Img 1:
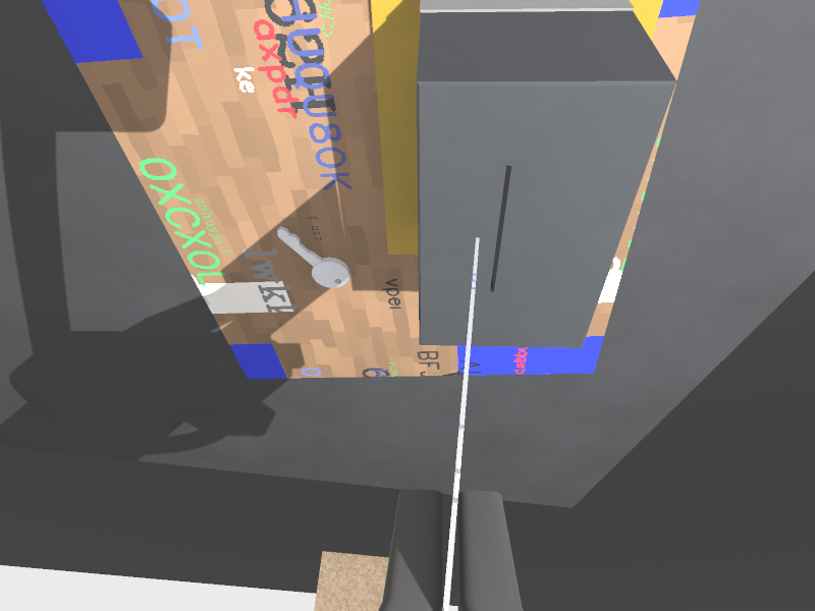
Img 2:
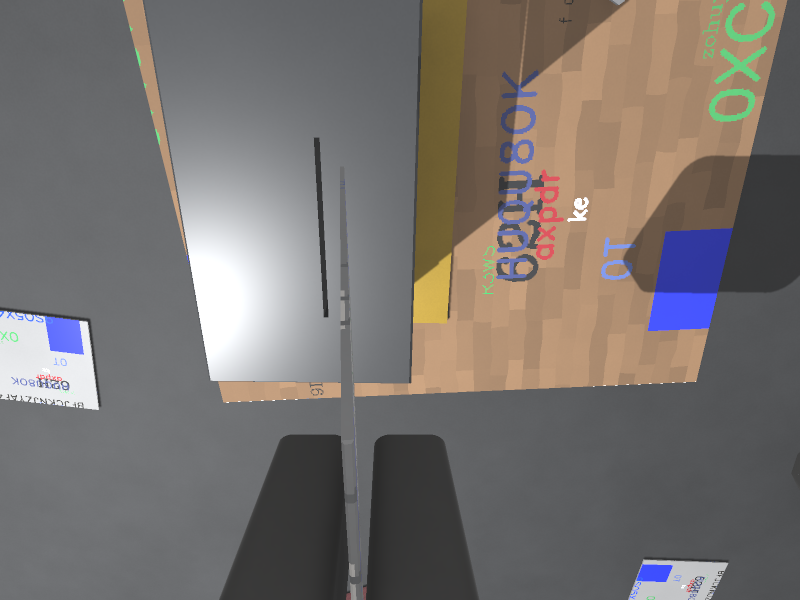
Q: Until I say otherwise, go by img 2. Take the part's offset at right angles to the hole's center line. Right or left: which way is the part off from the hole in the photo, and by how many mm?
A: Right, 10 mm

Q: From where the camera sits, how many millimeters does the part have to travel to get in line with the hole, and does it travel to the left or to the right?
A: 10 mm, to the left

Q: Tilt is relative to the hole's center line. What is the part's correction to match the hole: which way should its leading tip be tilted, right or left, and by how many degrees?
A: Right, 5.4 degrees

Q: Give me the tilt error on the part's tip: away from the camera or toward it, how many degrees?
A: Away from the camera, 2.0°

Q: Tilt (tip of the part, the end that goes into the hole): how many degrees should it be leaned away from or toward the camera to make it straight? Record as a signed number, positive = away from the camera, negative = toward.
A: -2.0°

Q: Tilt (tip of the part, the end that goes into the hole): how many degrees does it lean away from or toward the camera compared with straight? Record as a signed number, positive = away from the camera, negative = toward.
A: 2.0°
